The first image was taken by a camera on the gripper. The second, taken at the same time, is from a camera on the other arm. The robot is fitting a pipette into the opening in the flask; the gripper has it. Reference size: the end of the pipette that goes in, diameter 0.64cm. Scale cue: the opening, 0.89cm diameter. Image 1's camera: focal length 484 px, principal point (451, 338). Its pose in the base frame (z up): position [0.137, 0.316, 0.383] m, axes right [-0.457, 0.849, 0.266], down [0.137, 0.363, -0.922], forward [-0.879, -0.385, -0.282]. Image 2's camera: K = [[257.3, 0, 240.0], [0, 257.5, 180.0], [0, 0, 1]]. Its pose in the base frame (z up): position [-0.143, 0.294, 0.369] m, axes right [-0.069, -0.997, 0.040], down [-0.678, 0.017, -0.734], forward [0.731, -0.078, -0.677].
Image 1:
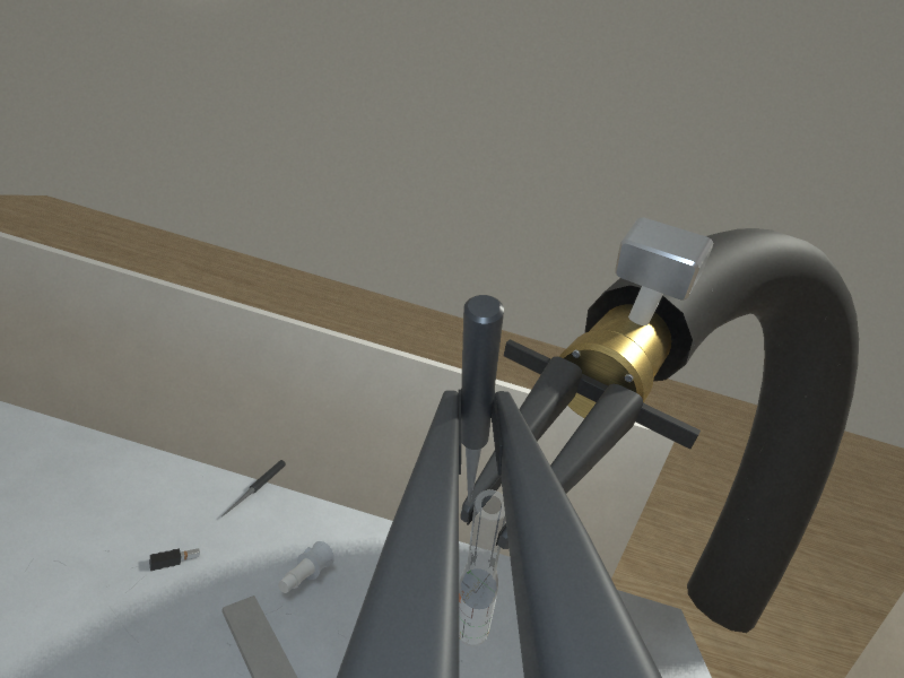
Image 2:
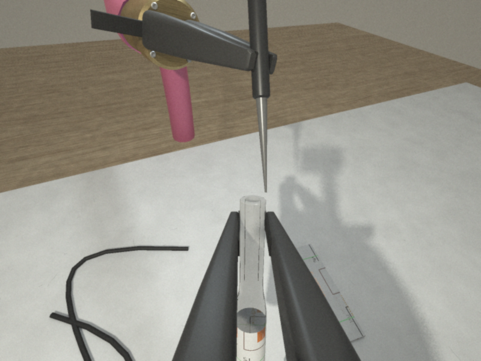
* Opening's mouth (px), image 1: (491, 504)
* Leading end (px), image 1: (469, 501)
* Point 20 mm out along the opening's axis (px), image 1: (495, 477)
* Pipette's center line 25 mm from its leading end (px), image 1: (471, 474)
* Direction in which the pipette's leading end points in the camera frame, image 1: [0.00, 0.66, 0.75]
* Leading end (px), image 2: (265, 192)
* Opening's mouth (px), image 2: (252, 199)
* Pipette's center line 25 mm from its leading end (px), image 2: (263, 149)
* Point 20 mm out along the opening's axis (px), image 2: (253, 164)
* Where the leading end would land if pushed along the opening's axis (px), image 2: (265, 196)
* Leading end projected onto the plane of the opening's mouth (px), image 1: (469, 503)
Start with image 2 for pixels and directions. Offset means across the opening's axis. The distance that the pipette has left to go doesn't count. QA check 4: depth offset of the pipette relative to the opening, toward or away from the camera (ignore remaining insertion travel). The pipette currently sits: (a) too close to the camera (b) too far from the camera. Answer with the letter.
b
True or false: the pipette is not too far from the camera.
False
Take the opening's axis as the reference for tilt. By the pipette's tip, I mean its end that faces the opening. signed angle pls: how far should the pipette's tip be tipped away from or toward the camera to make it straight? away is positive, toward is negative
+8°
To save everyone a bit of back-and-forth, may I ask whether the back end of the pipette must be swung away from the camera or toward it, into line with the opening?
Toward
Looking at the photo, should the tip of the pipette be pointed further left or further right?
It should be pointed further left.
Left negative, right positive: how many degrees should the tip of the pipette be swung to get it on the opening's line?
-4°
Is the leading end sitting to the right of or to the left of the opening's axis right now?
Right
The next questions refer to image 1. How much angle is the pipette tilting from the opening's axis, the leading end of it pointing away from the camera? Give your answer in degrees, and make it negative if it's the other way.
9
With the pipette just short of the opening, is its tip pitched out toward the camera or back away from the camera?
Back away from the camera
